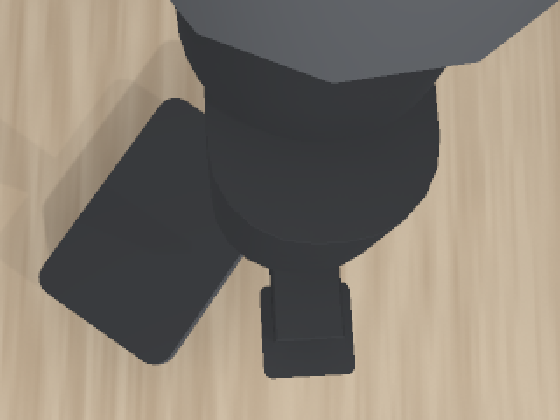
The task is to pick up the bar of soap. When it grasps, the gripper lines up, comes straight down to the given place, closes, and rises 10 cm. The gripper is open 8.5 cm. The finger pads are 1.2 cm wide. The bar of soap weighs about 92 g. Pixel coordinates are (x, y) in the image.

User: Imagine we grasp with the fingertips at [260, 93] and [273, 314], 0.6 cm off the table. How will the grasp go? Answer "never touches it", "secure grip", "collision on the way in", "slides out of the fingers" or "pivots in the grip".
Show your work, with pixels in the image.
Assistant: Way in: clear.
The fingers overlap it by 1.9 cm from their tips.
They meet a corner or a slope.
That's too steep for friction to hold.
Answer: slides out of the fingers
